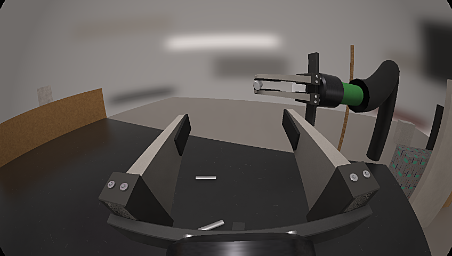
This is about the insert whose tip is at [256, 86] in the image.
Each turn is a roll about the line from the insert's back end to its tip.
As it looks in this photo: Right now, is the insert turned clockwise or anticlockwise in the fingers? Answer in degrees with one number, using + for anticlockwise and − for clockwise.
+26
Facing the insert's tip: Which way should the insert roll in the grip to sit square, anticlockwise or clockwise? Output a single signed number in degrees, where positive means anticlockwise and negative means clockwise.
-26
